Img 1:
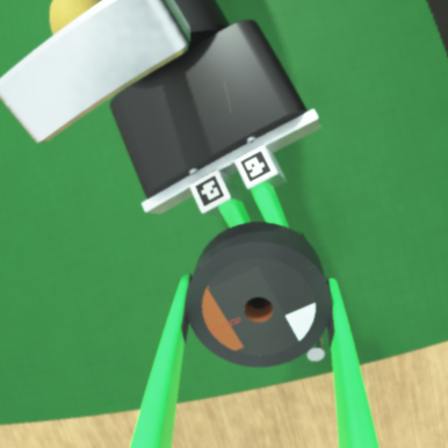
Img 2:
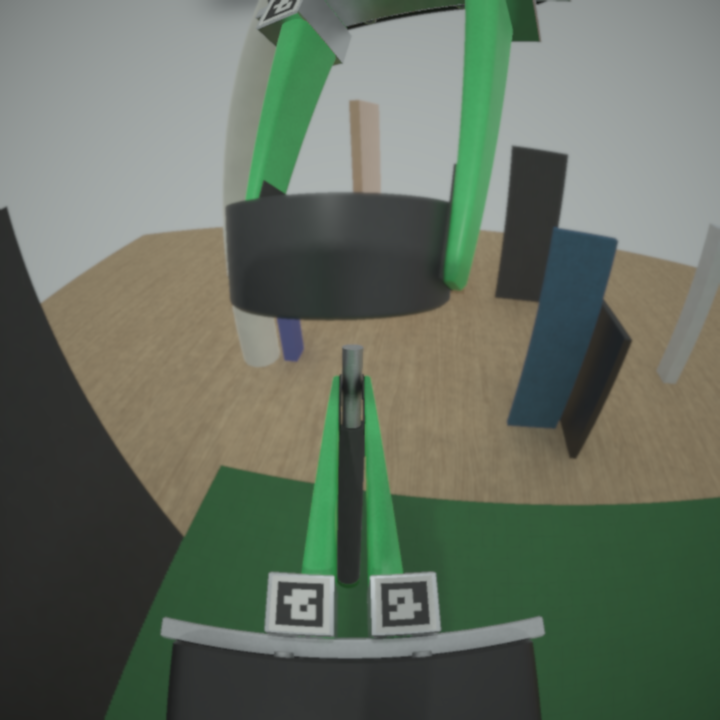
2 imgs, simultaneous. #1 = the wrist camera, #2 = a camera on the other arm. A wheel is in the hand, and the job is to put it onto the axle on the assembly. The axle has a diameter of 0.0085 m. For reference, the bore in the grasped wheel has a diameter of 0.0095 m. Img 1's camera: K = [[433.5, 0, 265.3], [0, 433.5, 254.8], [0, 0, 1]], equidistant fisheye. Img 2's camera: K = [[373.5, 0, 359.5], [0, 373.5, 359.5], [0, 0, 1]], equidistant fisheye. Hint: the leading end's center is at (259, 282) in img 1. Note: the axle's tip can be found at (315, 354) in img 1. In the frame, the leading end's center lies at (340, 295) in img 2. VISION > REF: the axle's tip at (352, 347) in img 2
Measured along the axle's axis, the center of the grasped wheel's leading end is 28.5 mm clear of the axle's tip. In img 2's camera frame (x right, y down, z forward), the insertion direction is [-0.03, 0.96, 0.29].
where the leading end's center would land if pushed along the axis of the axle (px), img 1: (259, 248)
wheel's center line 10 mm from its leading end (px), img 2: (339, 249)
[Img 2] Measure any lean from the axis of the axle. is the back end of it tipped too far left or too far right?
left
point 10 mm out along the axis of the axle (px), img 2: (353, 322)
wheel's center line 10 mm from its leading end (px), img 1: (258, 295)
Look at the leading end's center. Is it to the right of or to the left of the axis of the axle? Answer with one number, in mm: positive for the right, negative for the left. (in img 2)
-4
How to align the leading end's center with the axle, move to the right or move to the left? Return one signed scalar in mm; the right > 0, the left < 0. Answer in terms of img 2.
4
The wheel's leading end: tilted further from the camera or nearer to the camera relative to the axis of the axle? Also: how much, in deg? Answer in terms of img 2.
3° further
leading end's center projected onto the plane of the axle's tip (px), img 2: (338, 416)
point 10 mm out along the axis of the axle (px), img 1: (317, 367)
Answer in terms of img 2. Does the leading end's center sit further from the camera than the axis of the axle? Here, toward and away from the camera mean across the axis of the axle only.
no
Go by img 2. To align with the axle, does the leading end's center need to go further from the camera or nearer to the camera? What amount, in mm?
64 mm further
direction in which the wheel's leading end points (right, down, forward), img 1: [0.00, -0.39, 0.92]
